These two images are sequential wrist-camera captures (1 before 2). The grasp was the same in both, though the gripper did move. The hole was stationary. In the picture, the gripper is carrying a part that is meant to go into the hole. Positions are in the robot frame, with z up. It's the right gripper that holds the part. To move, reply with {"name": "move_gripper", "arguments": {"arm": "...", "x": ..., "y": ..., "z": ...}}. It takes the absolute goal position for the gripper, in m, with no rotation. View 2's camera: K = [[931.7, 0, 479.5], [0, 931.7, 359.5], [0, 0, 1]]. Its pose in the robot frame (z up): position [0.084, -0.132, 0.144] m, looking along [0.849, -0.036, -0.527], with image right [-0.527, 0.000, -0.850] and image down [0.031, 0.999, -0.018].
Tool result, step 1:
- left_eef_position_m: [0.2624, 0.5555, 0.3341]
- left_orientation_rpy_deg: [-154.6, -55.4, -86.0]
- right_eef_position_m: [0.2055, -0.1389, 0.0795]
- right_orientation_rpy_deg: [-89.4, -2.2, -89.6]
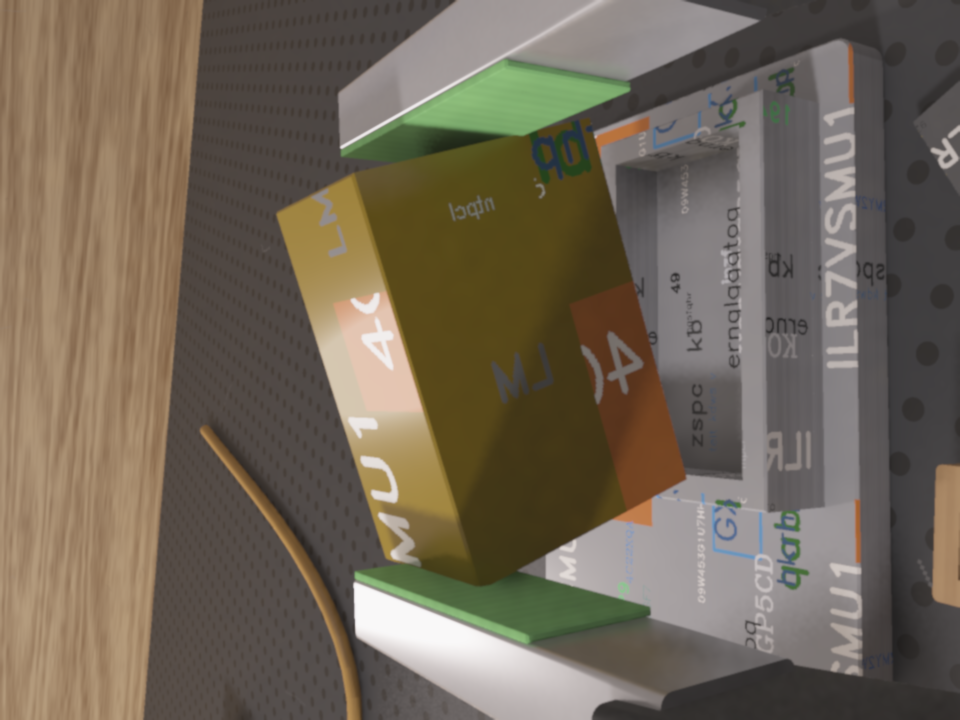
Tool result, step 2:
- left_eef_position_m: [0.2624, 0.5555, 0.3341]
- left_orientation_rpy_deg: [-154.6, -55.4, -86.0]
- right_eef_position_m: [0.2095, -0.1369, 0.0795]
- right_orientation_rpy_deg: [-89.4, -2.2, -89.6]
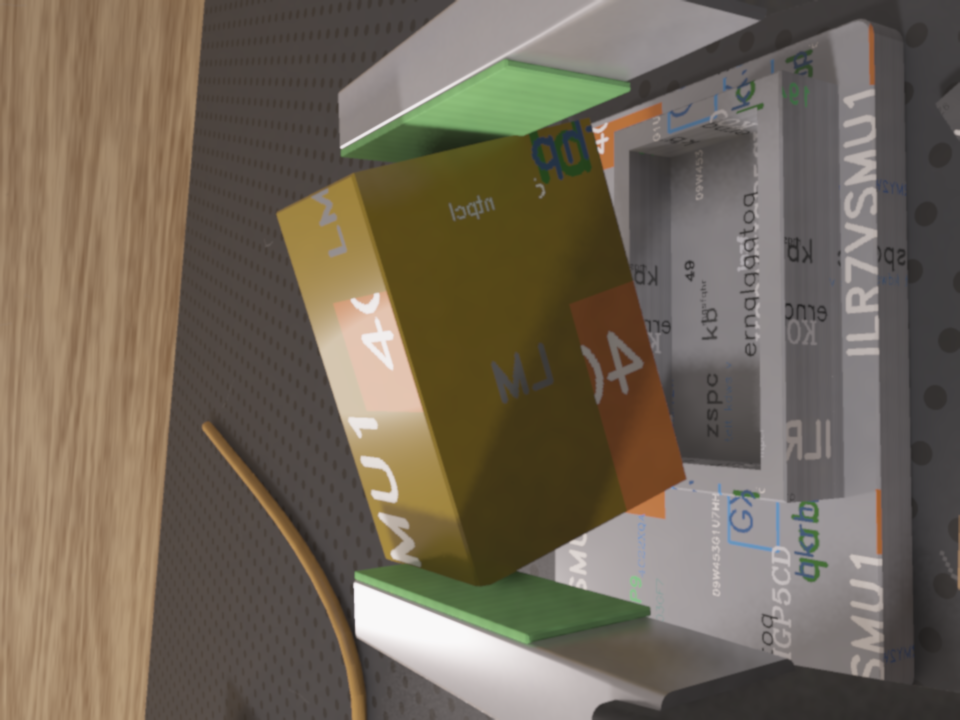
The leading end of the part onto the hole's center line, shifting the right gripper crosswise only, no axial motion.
{"name": "move_gripper", "arguments": {"arm": "right", "x": 0.2130, "y": -0.1410, "z": 0.0795}}

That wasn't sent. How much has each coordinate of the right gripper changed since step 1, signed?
[0.0040, 0.0020, 0.0000]

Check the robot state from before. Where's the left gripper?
[0.2624, 0.5555, 0.3341]

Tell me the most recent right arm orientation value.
[-89.4, -2.2, -89.6]
